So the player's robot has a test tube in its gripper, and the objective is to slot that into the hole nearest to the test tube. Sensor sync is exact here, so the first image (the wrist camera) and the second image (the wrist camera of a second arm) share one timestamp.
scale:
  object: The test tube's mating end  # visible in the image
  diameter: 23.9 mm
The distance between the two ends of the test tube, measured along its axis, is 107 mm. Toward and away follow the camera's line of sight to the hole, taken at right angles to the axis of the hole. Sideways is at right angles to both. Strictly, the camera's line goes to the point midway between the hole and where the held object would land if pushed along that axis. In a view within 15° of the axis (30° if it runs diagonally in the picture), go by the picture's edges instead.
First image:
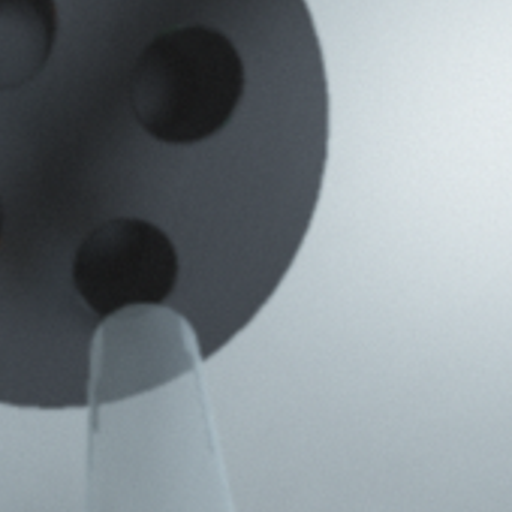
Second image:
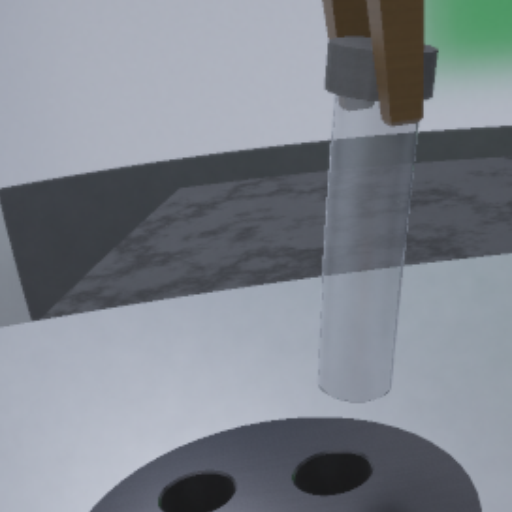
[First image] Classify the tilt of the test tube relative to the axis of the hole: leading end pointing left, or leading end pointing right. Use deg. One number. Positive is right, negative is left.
10
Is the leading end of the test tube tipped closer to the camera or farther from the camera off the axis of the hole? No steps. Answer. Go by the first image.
Closer
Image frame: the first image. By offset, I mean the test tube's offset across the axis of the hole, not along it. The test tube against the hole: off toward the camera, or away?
away
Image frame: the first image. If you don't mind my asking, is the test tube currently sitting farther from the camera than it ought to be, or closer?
farther
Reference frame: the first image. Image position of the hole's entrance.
(125, 272)
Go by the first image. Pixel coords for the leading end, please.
(143, 350)
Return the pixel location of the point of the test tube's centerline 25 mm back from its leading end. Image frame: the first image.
(148, 405)
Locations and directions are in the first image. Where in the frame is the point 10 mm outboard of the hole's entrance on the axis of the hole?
(130, 280)
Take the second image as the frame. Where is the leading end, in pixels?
(354, 384)
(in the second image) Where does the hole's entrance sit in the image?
(332, 471)
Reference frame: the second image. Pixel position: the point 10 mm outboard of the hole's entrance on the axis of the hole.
(327, 446)
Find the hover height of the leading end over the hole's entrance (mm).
28.4
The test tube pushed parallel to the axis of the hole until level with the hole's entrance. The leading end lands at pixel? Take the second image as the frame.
(365, 459)
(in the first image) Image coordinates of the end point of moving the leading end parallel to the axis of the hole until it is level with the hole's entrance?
(126, 318)
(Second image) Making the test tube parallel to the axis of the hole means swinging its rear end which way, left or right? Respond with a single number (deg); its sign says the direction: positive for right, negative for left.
-11
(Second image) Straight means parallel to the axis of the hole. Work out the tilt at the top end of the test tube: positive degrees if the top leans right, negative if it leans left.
+11°
